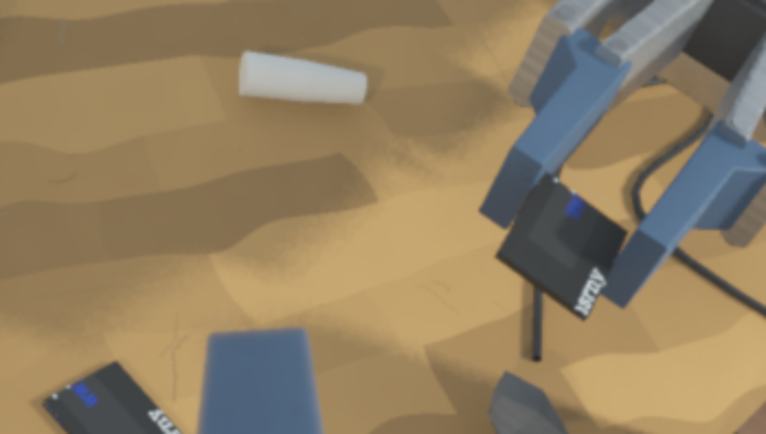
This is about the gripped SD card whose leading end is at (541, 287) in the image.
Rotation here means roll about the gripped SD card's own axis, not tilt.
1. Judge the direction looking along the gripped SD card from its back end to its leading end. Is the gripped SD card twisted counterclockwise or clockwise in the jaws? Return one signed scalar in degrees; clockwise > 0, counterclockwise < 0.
-9
